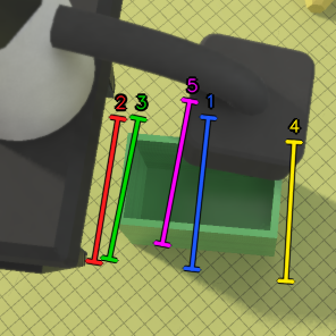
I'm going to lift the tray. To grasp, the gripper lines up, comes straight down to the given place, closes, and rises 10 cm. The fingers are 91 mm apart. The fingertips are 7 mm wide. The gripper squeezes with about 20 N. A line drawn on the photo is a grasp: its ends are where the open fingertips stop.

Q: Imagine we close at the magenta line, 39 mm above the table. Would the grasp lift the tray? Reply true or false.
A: true
